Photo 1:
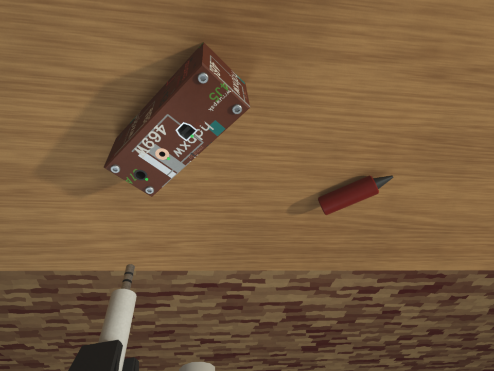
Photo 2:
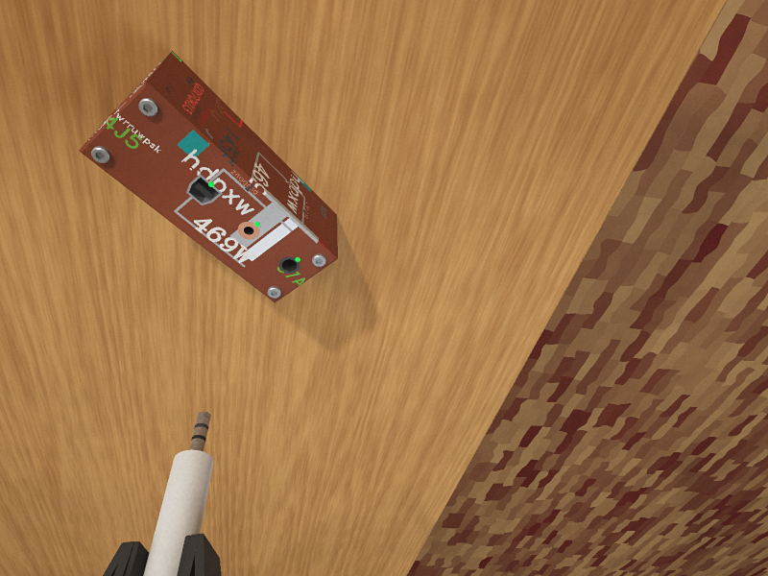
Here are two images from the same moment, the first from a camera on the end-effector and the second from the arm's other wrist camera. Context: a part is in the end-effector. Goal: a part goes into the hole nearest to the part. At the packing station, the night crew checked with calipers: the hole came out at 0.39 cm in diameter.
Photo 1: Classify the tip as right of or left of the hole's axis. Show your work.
Tip at x=130, y=265, hole at x=162, y=154
Gap along the axis ≈ 85.1 mm
Pushed straight in, it lands at x=157, y=152
Its miss has a component of 5.4 px left
Scale that way ≈ 1.68 px/mm
Offset = 5.4 / 1.68 = 3.2 mm
Final answer: Left
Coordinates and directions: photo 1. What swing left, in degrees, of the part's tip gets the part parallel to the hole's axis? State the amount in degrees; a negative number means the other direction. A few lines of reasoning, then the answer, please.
Tip at x=130, y=265
20 mm back along its center line: x=120, y=310
If it were straight, that would be at x=120, y=310
The difference has a component of 0.0 px right
At about 2.83 px/mm, that's 0.0 / 2.83 = 0.0 mm
Its tail end leans asin(0.0 / 20) = 0° that way
Final answer: 0
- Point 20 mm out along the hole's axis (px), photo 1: x=158, y=173
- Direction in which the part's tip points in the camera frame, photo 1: [-0.08, -0.64, 0.77]
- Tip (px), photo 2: x=204, y=414
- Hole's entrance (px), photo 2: x=248, y=230
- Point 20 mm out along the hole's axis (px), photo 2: x=242, y=261
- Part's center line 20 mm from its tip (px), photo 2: x=188, y=483
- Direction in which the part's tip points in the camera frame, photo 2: [-0.08, -0.64, 0.77]
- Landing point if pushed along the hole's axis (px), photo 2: x=244, y=236
